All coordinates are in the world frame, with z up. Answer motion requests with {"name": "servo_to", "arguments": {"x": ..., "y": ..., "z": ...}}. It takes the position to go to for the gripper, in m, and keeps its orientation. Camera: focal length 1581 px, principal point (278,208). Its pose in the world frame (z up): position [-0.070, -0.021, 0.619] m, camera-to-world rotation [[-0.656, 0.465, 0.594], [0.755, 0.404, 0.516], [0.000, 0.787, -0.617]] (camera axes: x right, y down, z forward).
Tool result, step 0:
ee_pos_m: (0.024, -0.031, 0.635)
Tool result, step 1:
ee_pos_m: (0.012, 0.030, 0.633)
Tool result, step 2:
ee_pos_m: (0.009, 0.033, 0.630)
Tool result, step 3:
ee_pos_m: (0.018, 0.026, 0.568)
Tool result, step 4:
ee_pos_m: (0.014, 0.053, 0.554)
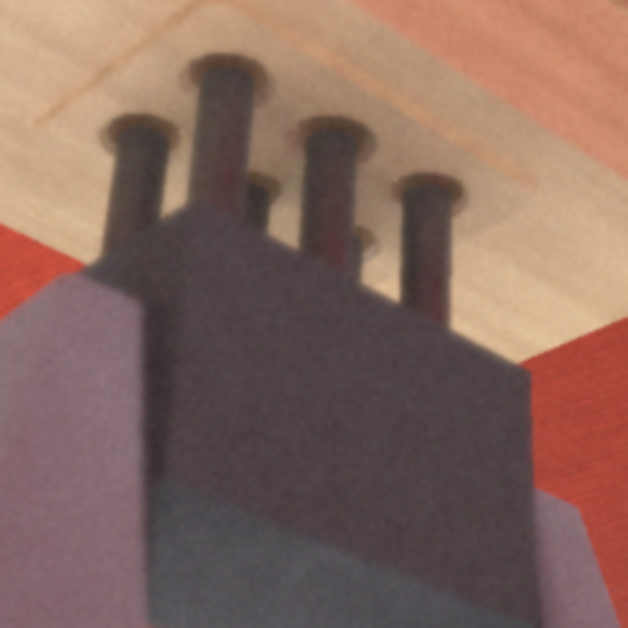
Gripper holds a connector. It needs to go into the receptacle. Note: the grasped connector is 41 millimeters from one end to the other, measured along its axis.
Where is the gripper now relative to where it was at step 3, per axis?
(-0.004, 0.027, -0.014)
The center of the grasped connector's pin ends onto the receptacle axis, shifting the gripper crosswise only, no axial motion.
{"name": "servo_to", "arguments": {"x": 0.014, "y": 0.053, "z": 0.554}}
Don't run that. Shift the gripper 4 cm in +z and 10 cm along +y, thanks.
{"name": "servo_to", "arguments": {"x": 0.014, "y": 0.153, "z": 0.594}}
